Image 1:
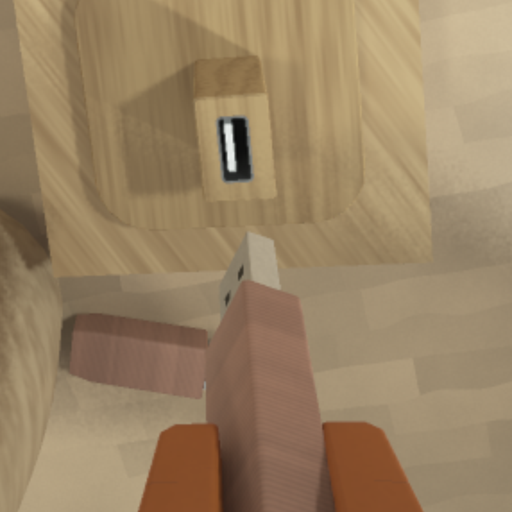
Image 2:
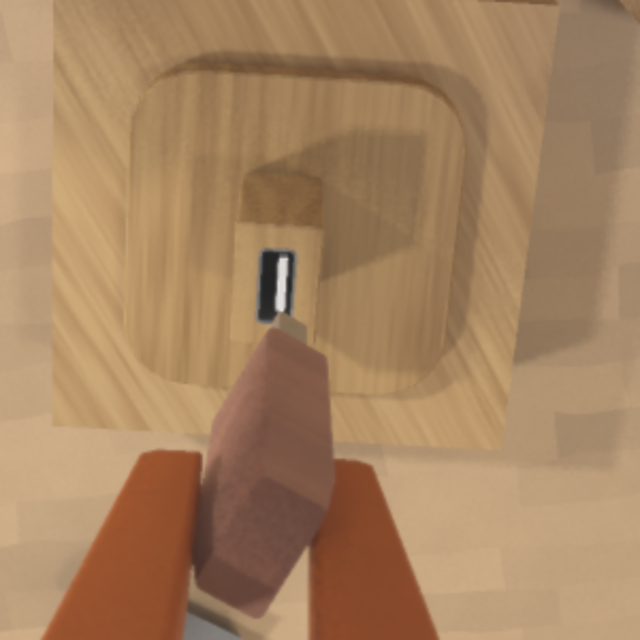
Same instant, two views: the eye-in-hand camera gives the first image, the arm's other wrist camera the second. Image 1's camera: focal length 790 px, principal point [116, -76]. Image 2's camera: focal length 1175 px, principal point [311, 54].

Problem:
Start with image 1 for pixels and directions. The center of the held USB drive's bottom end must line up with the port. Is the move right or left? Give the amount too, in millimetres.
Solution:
0.3 mm left
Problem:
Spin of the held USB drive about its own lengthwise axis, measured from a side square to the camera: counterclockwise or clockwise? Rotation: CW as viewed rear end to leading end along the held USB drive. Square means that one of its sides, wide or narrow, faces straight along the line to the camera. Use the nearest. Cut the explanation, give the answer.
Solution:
Clockwise
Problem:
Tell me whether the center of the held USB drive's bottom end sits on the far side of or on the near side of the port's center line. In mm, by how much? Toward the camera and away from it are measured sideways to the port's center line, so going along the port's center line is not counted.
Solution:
5.0 mm to the far side
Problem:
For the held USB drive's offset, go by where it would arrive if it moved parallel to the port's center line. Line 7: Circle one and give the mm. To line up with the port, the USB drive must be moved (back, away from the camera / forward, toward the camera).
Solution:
Forward, toward the camera, 5.0 mm
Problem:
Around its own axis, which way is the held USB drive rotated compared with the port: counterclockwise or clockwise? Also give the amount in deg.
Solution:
27° clockwise
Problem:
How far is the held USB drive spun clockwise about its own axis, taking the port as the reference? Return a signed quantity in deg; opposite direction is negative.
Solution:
+27
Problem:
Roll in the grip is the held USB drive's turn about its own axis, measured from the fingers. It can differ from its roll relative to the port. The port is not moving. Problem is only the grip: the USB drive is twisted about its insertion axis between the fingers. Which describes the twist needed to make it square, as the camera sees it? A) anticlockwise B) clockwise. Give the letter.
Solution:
A
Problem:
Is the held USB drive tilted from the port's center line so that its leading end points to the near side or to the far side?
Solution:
Near side
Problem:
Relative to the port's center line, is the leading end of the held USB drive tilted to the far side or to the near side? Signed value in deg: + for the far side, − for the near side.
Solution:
-9
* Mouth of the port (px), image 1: [234, 149]
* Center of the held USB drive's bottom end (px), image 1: [245, 263]
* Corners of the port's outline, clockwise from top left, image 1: [218, 119], [245, 117], [251, 179], [224, 180]
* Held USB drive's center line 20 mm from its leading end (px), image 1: [255, 372]
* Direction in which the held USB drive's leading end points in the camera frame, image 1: [0.09, -0.33, 0.94]
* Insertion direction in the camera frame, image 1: [0.11, -0.18, 0.98]
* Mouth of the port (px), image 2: [276, 286]
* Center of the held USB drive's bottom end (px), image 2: [271, 353]
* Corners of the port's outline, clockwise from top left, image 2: [262, 250], [294, 252], [289, 322], [257, 320]
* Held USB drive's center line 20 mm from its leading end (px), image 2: [268, 418]
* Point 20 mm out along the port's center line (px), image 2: [272, 352]
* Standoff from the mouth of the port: 28.7 mm
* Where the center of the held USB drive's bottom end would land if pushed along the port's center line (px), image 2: [276, 258]
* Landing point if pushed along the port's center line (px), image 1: [238, 173]
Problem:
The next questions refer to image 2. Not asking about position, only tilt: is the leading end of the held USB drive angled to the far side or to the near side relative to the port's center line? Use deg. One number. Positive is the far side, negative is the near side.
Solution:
+9
